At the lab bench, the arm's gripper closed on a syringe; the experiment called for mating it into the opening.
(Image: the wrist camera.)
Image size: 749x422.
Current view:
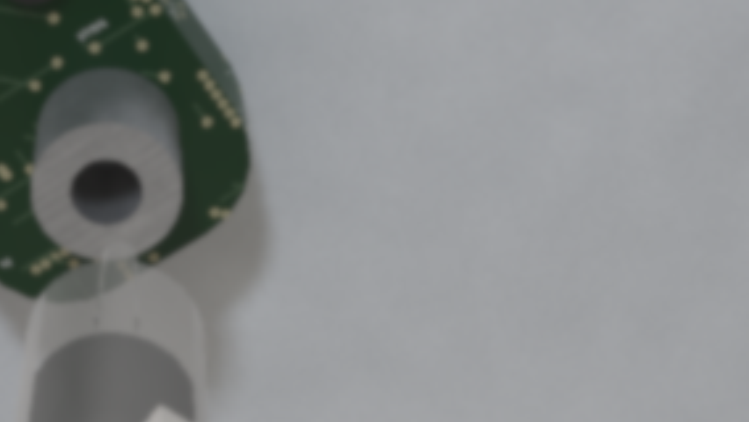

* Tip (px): [119, 255]
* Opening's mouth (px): [106, 192]
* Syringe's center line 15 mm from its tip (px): [116, 328]
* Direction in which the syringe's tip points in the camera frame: [0.03, -0.32, 0.95]
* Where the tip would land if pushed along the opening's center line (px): [120, 207]
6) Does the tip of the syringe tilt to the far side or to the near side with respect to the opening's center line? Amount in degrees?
1° to the far side
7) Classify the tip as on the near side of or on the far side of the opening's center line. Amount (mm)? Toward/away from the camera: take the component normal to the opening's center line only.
2 mm to the far side
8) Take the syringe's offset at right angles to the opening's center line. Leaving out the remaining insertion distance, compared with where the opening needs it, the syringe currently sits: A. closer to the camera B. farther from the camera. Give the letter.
B
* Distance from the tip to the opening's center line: 2 mm
